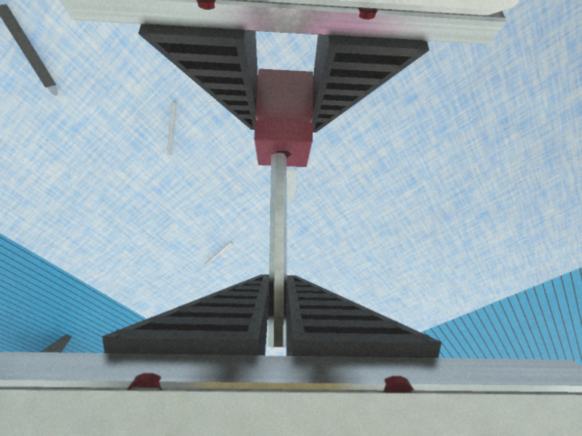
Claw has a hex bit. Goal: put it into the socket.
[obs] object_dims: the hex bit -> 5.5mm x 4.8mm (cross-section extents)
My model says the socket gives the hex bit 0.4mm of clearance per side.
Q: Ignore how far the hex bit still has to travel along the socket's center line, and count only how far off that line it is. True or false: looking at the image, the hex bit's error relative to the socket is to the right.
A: False
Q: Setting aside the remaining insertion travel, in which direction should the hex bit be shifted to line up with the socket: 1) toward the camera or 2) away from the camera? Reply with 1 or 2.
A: 2
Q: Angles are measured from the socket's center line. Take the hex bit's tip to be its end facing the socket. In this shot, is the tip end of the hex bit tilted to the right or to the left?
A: It's tilted to the left.
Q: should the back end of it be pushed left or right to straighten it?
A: left
